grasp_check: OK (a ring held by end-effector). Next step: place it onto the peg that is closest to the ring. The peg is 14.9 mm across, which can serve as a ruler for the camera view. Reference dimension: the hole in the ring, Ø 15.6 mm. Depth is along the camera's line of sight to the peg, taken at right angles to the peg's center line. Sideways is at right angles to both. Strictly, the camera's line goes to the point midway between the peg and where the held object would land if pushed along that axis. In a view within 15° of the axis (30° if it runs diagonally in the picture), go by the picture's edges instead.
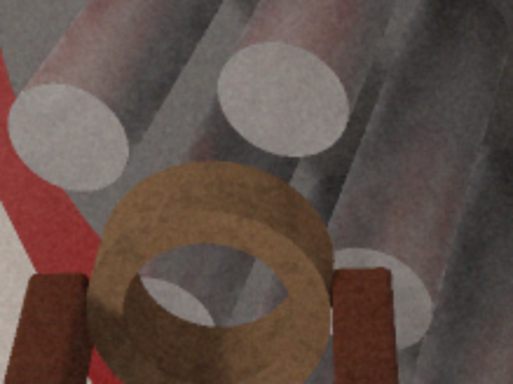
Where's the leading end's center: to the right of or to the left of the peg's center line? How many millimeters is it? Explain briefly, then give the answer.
Leading end at [217, 259], peg at [282, 100]
Gap along the axis ≈ 25.8 mm
Pushed straight on, it lands at [290, 103]
Its miss has a component of 8.8 px to the right
Scale that way ≈ 9.16 px/mm
Offset = 8.8 / 9.16 = 1.0 mm
Final answer: right, 1.0 mm
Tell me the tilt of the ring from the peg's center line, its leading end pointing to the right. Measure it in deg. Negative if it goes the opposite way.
-10
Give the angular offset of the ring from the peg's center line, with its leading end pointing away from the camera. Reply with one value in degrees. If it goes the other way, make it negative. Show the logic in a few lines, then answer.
Leading end at [217, 259]
10 mm back along its center line: [206, 328]
If it were straight, that would be at [182, 332]
The difference has a component of 12.0 px nearer to the camera
At about 8.05 px/mm, that's 12.0 / 8.05 = 1.5 mm
Its rear end leans asin(1.5 / 10) = 9° that way, so its leading end points further from the camera
Final answer: 9
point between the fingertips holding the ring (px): [212, 306]
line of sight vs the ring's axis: 37 degrees
